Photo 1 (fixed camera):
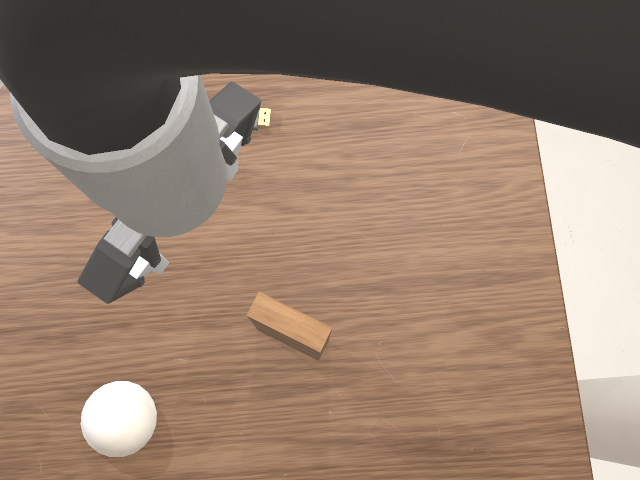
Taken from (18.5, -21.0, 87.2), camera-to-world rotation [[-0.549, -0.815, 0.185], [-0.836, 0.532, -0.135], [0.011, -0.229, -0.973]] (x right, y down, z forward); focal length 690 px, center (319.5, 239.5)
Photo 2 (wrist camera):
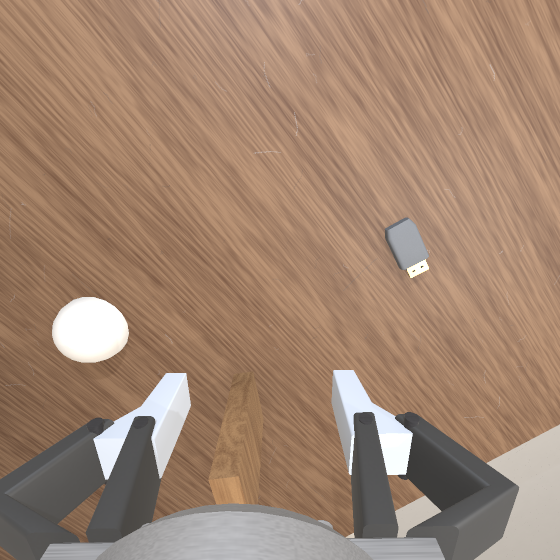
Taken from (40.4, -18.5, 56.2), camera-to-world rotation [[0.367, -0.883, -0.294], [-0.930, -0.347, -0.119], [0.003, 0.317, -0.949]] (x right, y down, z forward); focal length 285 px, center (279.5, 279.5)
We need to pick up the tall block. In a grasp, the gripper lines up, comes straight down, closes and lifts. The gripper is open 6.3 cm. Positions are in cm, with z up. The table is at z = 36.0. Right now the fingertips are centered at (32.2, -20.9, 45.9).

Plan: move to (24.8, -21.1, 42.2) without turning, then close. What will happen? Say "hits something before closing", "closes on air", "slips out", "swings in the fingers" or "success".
success

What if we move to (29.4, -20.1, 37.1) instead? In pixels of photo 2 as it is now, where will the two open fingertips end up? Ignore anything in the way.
(203, 336) and (286, 335)

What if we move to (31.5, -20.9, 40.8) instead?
(211, 343) and (313, 341)

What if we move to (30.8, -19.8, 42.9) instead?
(178, 366) and (293, 364)

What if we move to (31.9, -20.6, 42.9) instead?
(199, 356) and (315, 354)

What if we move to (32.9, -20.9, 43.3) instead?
(206, 346) and (329, 344)

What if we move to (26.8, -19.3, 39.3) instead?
(173, 379) and (262, 378)

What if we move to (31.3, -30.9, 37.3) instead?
(344, 362) and (425, 361)
